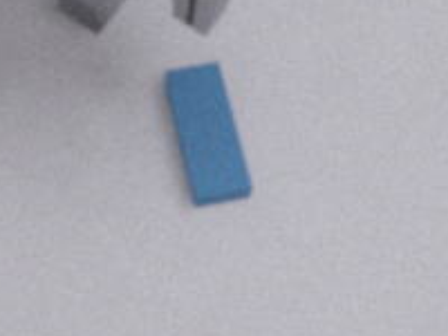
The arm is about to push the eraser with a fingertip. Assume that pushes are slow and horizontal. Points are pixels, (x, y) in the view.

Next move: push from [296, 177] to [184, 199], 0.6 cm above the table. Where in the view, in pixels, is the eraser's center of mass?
[206, 133]

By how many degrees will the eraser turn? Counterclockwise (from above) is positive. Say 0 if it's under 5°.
-47
